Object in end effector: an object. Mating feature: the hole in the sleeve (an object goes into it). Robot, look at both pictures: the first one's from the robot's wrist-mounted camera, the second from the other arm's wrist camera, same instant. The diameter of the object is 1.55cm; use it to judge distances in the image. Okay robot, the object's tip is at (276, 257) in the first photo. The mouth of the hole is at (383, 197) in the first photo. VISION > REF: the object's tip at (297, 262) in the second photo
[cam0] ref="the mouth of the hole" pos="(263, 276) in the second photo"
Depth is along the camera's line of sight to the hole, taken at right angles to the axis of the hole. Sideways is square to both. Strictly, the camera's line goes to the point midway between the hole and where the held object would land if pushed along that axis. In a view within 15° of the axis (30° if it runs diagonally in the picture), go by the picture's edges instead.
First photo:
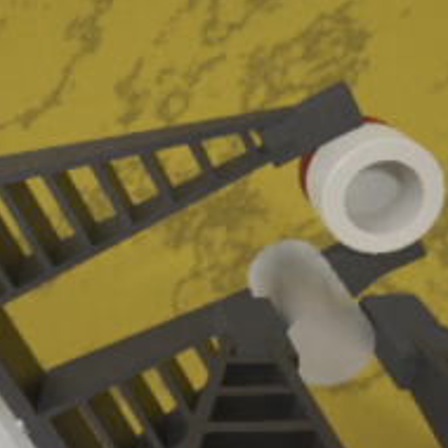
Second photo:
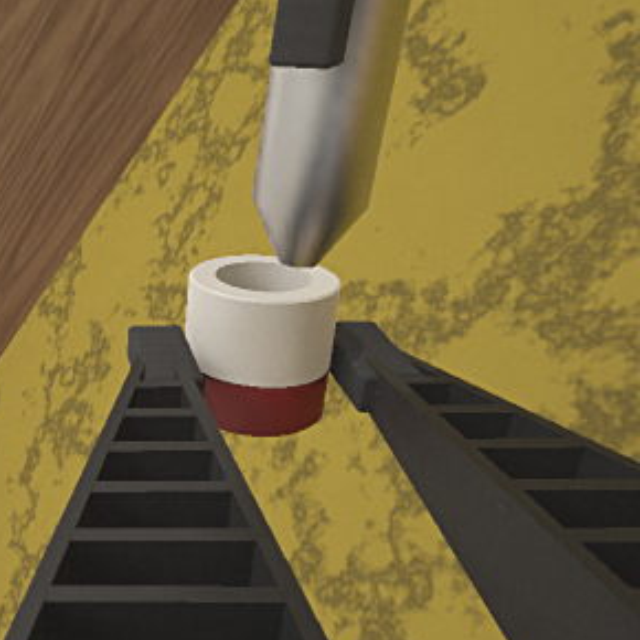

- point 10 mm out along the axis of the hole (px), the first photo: (398, 211)
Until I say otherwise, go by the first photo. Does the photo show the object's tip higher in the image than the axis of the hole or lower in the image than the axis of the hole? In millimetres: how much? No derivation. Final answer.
lower, 10 mm
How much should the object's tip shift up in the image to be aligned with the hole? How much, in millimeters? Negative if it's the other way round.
10
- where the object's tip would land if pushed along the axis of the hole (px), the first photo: (267, 240)
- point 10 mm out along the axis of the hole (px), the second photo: (268, 221)
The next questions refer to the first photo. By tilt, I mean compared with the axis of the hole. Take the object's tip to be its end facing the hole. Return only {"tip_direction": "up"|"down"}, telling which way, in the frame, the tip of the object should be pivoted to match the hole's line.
{"tip_direction": "down"}
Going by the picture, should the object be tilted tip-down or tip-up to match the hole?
tip-down
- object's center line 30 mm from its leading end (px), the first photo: (315, 322)
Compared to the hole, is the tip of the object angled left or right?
Left.
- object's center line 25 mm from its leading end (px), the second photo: (329, 85)
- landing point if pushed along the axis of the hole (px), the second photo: (289, 331)
